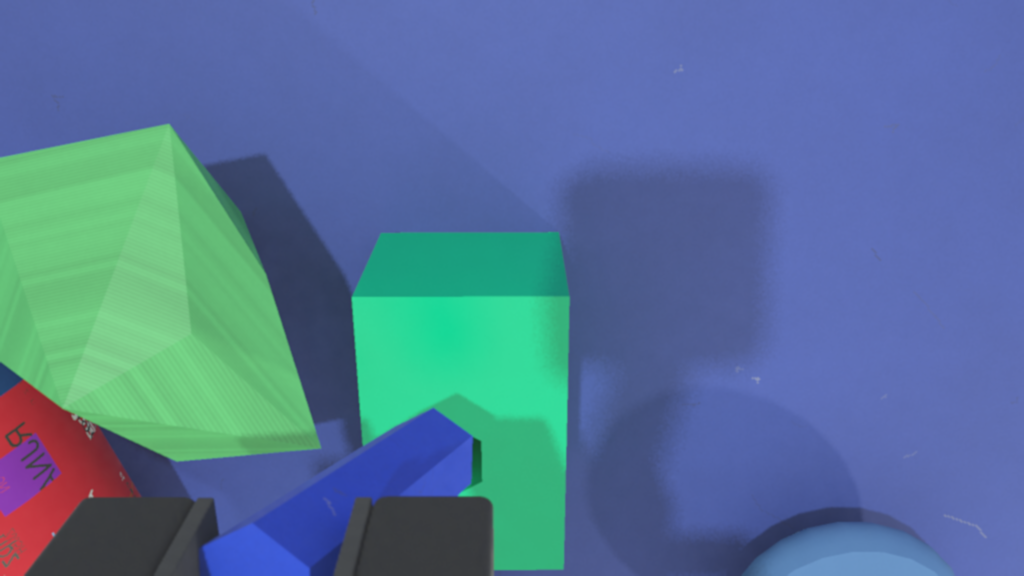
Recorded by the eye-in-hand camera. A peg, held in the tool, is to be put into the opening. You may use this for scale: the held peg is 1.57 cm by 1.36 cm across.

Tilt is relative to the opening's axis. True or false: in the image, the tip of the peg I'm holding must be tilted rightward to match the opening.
False
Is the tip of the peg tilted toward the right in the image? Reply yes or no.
yes
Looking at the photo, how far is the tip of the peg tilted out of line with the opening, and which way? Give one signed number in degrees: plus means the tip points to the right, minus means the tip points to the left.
19°
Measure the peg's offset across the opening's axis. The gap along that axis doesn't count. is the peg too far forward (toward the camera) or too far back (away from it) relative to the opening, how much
too far forward, 14.9 mm
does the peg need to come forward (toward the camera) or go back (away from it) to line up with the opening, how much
back, 14.9 mm
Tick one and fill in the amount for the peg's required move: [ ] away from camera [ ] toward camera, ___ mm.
Away from camera, 14.9 mm
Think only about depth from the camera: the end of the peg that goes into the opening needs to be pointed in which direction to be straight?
Toward the camera
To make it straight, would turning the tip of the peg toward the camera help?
Yes
